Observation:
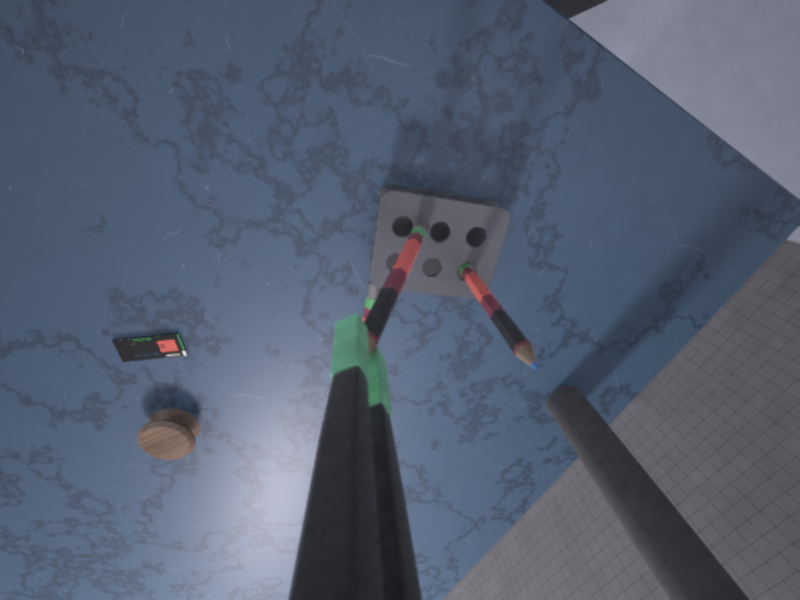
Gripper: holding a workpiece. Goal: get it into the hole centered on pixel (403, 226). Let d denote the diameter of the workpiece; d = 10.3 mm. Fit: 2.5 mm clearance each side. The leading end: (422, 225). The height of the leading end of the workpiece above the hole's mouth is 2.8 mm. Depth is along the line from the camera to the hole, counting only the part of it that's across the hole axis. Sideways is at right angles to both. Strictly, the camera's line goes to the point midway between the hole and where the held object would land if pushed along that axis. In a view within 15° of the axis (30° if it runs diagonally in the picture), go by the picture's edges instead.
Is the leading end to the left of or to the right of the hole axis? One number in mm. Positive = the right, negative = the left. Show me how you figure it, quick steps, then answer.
Leading end at (422, 225), hole at (403, 226)
Gap along the axis ≈ 2.8 mm
Pushed straight in, it lands at (422, 224)
Its miss has a component of 18.2 px to the right
Scale that way ≈ 1.41 px/mm
Offset = 18.2 / 1.41 = 12.9 mm
Answer: 12.9
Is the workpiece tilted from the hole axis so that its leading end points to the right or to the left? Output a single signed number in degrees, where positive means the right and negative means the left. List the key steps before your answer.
Leading end at (422, 225)
50 mm back along its center line: (407, 257)
If it were straight, that would be at (436, 247)
The difference has a component of 30.8 px to the left
At about 1.69 px/mm, that's 30.8 / 1.69 = 18.2 mm
Its rear end leans asin(18.2 / 50) = 21° that way, so its leading end points to the right
Answer: 21
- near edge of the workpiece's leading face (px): (420, 219)
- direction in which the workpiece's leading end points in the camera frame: [0.24, -0.55, 0.80]
